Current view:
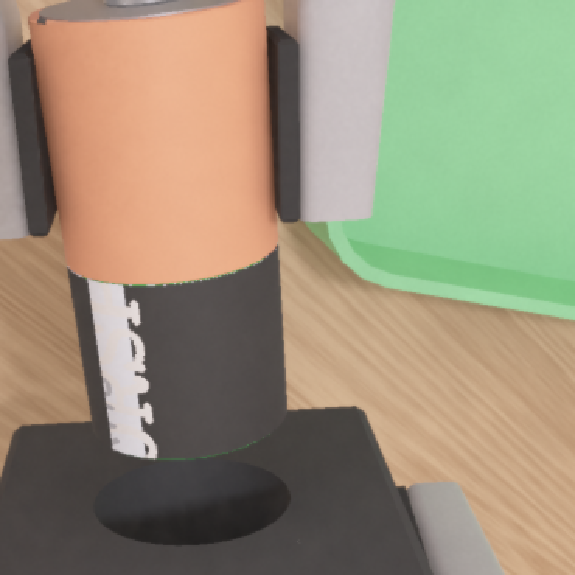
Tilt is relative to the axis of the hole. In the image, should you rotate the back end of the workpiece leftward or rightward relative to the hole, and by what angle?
Rightward, 3°
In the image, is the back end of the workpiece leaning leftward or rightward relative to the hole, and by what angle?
Leftward, 3°
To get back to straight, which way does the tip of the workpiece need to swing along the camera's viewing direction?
Toward the camera
